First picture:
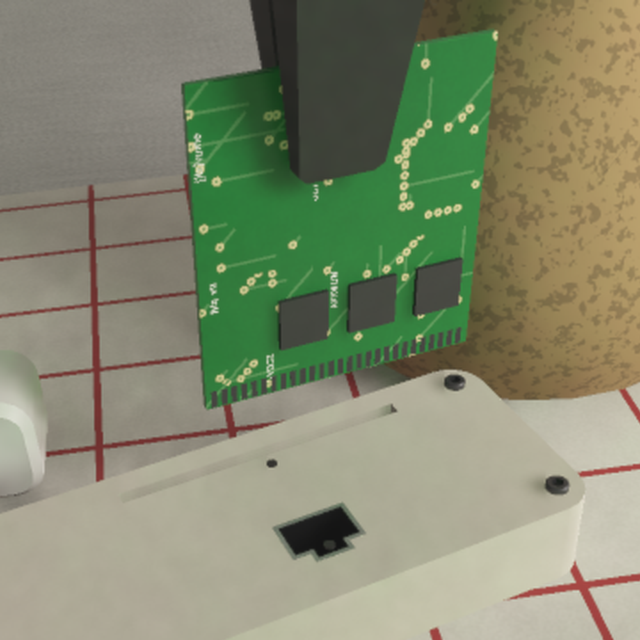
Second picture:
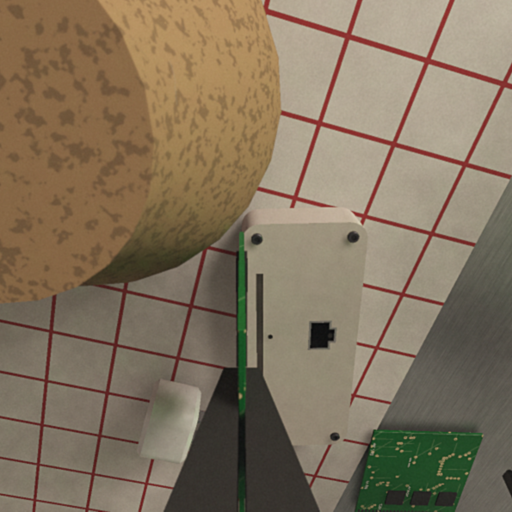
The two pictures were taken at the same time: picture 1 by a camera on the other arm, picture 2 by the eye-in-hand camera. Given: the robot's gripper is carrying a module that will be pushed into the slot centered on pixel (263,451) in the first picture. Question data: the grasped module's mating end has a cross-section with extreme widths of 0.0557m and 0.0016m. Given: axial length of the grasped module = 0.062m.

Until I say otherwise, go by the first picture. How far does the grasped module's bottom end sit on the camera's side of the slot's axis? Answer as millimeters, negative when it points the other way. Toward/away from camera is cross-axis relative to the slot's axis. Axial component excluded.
-14
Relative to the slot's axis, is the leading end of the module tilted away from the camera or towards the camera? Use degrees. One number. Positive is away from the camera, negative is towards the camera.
-1
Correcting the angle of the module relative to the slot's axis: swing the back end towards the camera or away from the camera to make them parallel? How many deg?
1 degree towards
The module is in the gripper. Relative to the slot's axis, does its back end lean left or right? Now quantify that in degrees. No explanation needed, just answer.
2 degrees right
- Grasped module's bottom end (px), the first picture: [339, 372]
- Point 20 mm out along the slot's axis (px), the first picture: [256, 365]
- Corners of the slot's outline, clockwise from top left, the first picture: [118, 494], [391, 403], [398, 411], [122, 503]
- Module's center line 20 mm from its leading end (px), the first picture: [341, 284]
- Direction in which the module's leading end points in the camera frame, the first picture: [0.02, 0.79, 0.61]
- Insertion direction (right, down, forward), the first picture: [0.06, 0.78, 0.63]
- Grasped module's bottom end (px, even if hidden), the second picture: [241, 303]
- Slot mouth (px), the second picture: [259, 336]
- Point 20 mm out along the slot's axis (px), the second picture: [262, 369]
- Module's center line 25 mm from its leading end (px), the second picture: [241, 341]
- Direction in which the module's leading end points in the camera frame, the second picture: [0.00, -0.37, 0.93]
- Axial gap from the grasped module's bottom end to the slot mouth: 7 mm
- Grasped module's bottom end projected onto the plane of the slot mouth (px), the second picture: [241, 294]
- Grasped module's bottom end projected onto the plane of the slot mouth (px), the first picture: [339, 401]
